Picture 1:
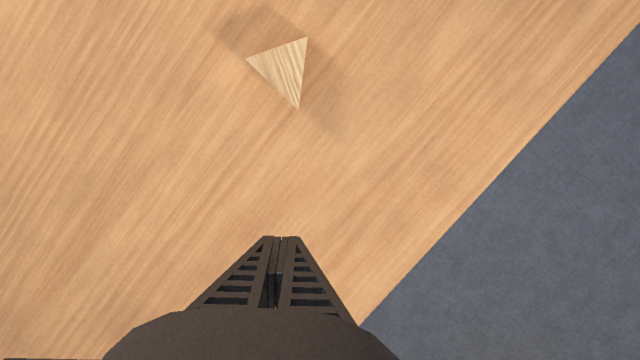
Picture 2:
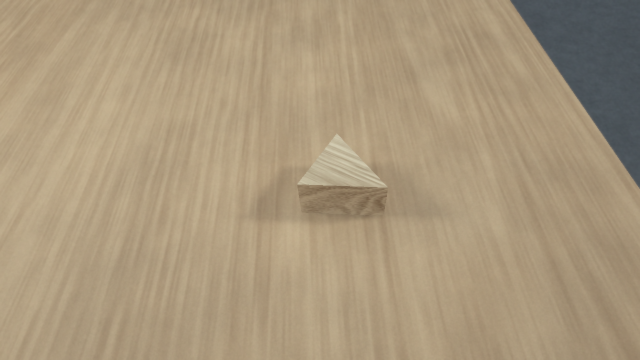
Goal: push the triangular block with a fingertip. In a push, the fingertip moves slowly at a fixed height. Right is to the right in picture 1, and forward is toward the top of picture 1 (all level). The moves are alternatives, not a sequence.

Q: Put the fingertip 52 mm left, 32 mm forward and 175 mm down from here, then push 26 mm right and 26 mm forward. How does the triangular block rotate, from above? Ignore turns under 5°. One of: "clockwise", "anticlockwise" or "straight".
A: clockwise

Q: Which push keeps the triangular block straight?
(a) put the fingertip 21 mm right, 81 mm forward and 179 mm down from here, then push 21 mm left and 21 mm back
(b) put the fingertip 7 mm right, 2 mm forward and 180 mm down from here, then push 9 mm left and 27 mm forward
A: (b)

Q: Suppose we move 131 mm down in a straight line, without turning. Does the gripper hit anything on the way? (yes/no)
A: no

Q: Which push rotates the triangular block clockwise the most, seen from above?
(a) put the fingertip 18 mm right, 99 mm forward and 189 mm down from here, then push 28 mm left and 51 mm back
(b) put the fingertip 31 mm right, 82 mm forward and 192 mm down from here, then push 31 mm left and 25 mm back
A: (a)
